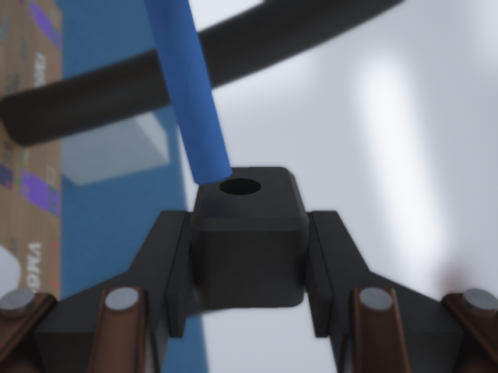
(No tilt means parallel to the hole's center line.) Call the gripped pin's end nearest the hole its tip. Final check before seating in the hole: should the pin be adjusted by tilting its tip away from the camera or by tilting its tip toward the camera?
It should be adjusted by tilting its tip 9.5° away from the camera.

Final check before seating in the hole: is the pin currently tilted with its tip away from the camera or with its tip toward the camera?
It is tilted with its tip 9.5° toward the camera.

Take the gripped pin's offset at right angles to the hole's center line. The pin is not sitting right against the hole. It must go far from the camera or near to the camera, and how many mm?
Far from the camera, by 4 mm.

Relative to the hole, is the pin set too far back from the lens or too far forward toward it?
Too far forward toward the lens, 4 mm.

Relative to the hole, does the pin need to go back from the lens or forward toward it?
Back from the lens, 4 mm.

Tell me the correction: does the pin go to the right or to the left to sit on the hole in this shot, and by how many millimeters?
To the right, 5 millimeters

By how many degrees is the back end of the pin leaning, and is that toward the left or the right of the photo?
12.7°, toward the left.

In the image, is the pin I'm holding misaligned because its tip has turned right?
Yes

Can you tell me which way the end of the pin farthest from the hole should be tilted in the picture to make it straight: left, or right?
Right
